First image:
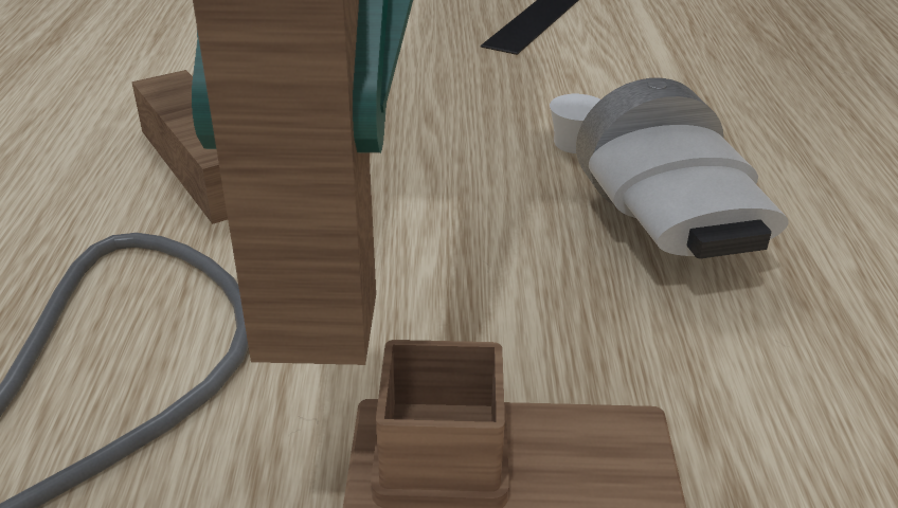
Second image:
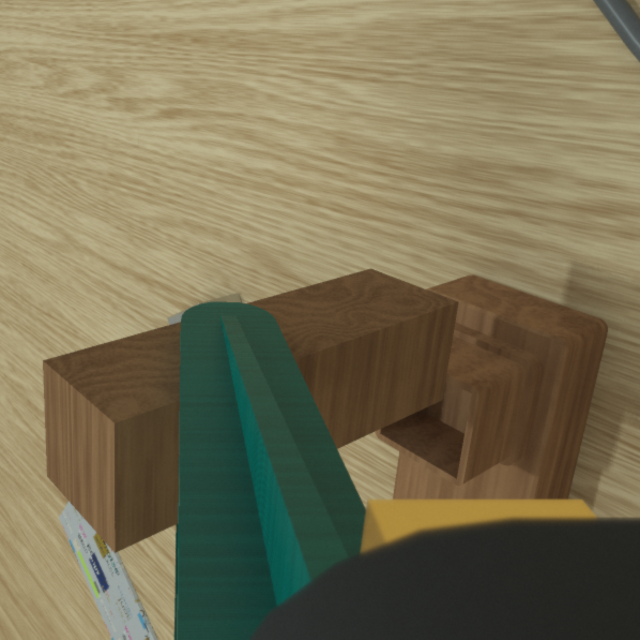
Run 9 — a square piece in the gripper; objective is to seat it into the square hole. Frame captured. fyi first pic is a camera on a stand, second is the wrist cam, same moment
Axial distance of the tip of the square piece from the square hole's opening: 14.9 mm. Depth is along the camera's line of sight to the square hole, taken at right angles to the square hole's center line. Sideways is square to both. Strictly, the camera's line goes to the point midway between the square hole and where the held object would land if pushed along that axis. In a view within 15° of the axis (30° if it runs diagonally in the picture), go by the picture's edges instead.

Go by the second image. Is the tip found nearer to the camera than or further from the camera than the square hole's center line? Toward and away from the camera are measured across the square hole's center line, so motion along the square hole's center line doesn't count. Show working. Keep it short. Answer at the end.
The second image: tip at (405, 332), square hole at (422, 415)
The first image: tip at (316, 326), square hole at (442, 381)
Let g be the gap along the axis, d the offset away from the second image's camera, and s the offset downward in the second image
s ≈ -20.5 mm
In the second image it looks -6.0 mm out along the axis: 0.68 g + 0.73 d + 0.05 s = -6.0
In the first image it looks 12.3 mm out along the axis: 0.72 g - 0.52 d + 0.45 s = 12.3
Solving: g = 14.9 mm, d = -20.7 mm
Answer: Nearer
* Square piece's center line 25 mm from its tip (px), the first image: (307, 237)
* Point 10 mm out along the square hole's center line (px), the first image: (442, 350)
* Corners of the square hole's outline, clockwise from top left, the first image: (392, 344), (494, 347), (496, 422), (384, 419)
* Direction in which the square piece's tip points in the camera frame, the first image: [-0.01, 0.81, 0.58]
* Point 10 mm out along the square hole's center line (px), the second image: (398, 426)
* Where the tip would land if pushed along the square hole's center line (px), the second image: (442, 318)
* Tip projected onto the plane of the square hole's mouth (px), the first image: (321, 373)
